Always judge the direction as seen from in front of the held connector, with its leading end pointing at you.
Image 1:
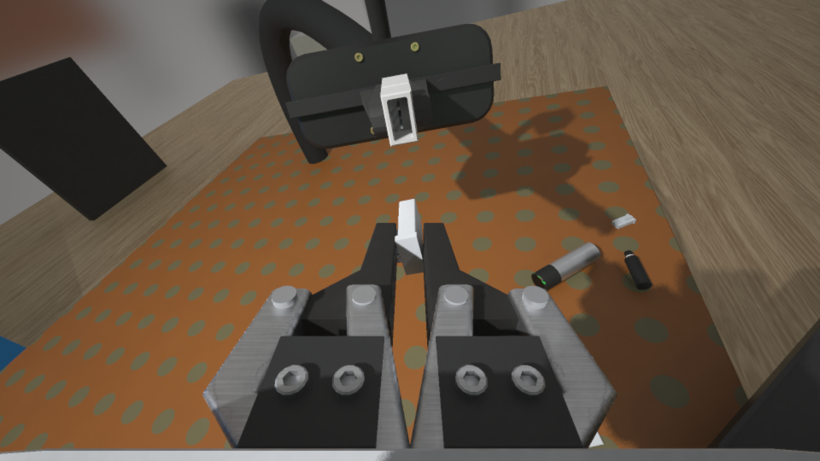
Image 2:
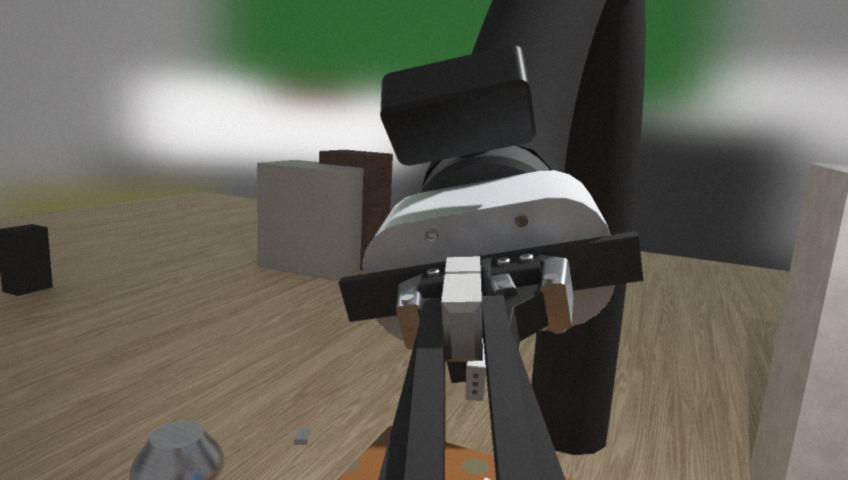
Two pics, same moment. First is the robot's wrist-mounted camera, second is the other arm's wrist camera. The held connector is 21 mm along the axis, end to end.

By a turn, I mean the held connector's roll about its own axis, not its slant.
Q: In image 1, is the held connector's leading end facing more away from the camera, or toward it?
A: away

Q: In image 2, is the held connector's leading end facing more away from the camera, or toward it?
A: toward

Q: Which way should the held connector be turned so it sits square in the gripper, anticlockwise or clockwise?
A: anticlockwise
